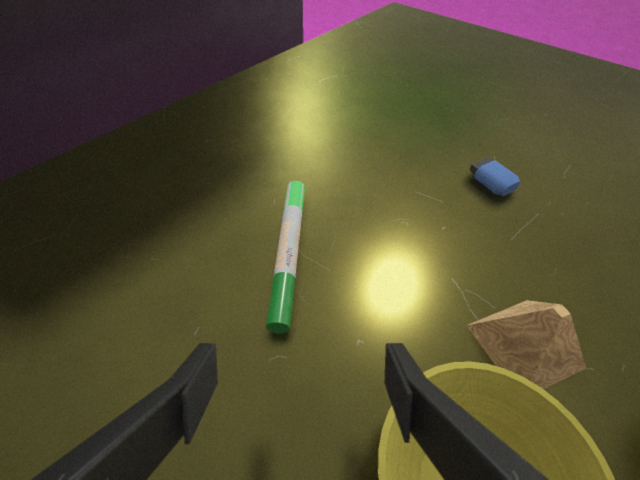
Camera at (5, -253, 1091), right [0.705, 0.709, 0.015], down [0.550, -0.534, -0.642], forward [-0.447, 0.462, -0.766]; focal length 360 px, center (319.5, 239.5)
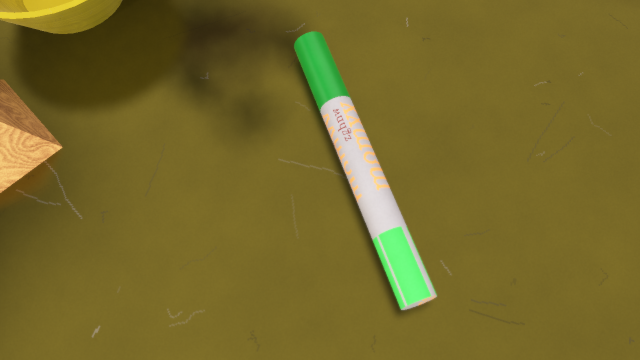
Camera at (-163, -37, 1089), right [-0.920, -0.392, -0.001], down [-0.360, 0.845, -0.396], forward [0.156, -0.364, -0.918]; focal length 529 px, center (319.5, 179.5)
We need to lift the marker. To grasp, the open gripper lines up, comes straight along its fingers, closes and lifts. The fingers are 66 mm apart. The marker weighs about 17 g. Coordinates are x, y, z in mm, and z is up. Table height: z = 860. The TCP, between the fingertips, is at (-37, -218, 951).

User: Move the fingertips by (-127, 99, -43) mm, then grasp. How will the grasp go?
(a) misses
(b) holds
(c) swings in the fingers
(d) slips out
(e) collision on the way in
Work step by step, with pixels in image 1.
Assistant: Open fingertips: (241, 180) and (327, 180)
Their height above the table: 47 mm
Way in: clear.
Between the pads: nothing. They close 33 mm to the side of it.
Answer: a

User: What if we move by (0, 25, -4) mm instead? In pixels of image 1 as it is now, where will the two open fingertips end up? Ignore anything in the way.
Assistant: (267, 327) and (418, 327)

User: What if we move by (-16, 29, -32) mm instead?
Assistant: (259, 327) and (386, 327)

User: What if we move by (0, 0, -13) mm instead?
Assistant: (223, 375) and (379, 375)

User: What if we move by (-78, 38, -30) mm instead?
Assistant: (205, 247) and (314, 247)

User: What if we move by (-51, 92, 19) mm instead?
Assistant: (299, 163) and (423, 164)

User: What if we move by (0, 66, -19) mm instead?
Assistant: (331, 289) and (458, 289)

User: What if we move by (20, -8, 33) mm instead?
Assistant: (209, 387) and (437, 386)
